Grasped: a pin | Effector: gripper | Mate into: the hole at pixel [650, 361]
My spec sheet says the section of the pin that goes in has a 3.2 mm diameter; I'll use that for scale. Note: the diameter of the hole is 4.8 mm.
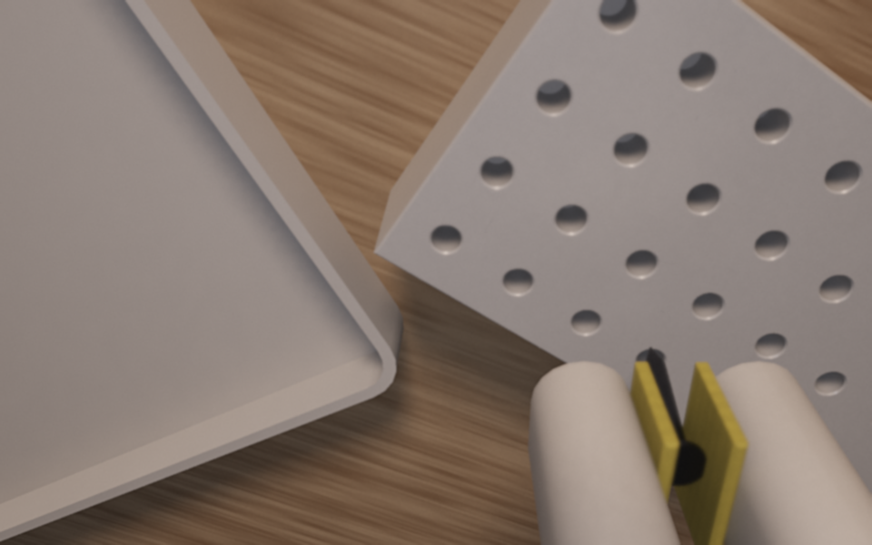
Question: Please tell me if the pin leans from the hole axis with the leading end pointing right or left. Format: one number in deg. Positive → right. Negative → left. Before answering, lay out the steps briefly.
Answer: Leading end at [650, 348]
20 mm back along its center line: [671, 432]
If it were straight, that would be at [675, 437]
The difference has a component of 2.3 px left
At about 7.5 px/mm, that's 2.3 / 7.5 = 0.3 mm
Its tail end leans asin(0.3 / 20) = 1° that way, so its leading end points right
Answer: 1
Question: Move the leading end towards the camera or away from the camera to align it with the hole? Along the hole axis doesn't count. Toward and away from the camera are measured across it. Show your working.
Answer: Leading end at [650, 348], hole at [650, 361]
Gap along the axis ≈ 6.3 mm
Pushed straight in, it lands at [644, 325]
Its miss has a component of 36.7 px towards the camera
Scale that way ≈ 4.68 px/mm
Offset = 36.7 / 4.68 = 7.8 mm
Answer: away
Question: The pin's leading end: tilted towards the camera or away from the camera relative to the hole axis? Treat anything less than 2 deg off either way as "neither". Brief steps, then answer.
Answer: Leading end at [650, 348]
20 mm back along its center line: [671, 432]
If it were straight, that would be at [675, 437]
The difference has a component of 5.4 px towards the camera
At about 5.34 px/mm, that's 5.4 / 5.34 = 1.0 mm
Its tail end leans asin(1.0 / 20) = 3° that way, so its leading end points away from the camera
Answer: away
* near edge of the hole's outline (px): [647, 350]
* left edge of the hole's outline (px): [636, 364]
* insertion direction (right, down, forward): [0.06, -0.53, 0.85]
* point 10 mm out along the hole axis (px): [661, 400]
